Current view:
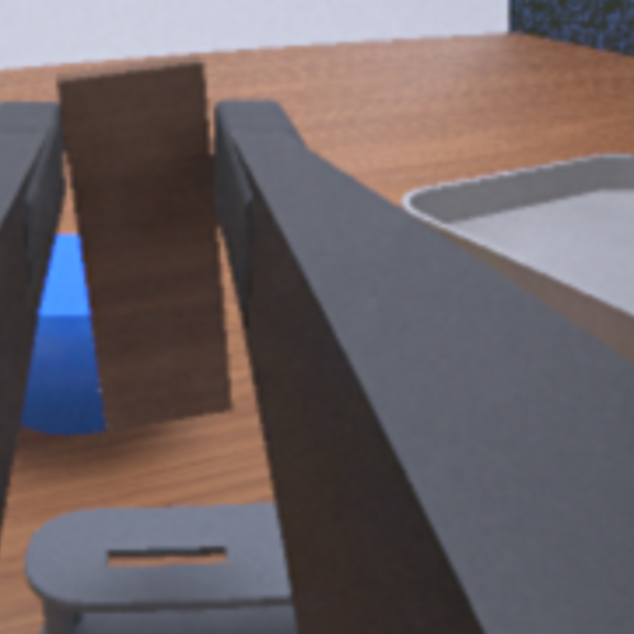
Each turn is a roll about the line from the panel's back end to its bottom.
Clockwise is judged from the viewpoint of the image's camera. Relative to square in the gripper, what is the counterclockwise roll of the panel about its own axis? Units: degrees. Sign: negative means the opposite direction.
7
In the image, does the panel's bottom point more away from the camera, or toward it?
away
